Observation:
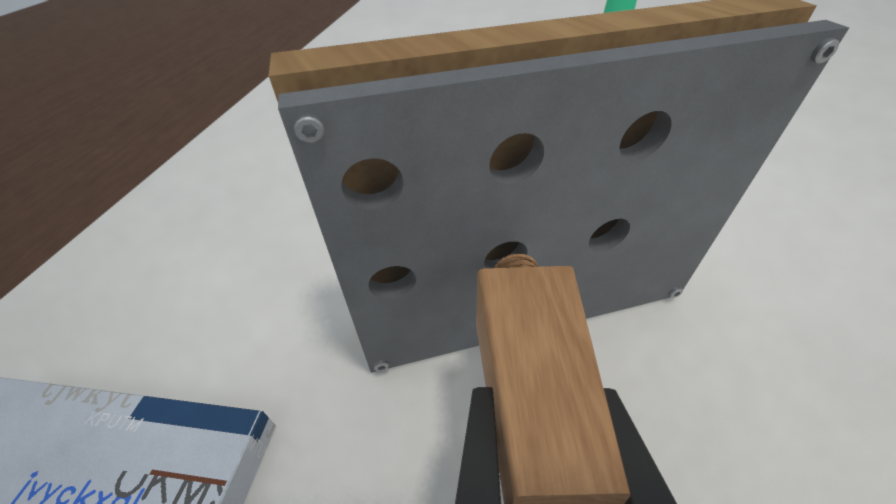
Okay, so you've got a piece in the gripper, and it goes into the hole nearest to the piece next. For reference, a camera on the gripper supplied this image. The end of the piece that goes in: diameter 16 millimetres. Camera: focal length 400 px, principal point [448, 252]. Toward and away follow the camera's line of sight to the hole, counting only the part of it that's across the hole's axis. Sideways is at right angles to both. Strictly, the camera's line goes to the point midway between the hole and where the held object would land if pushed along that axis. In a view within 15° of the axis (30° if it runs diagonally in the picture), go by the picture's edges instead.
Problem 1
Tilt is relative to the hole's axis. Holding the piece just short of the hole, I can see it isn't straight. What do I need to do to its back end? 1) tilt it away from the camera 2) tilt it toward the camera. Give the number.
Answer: 1
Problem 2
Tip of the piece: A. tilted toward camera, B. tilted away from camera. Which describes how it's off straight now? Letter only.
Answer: B
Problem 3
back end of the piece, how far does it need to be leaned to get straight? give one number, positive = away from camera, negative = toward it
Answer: +9.6°
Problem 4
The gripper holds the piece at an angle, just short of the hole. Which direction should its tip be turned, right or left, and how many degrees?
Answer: Left, 11.1 degrees
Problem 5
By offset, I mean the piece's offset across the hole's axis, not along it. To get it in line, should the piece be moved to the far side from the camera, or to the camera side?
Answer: To the far side from the camera, 4.3 mm.
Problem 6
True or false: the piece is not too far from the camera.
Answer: True
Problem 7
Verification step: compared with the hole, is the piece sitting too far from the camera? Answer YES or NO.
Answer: NO
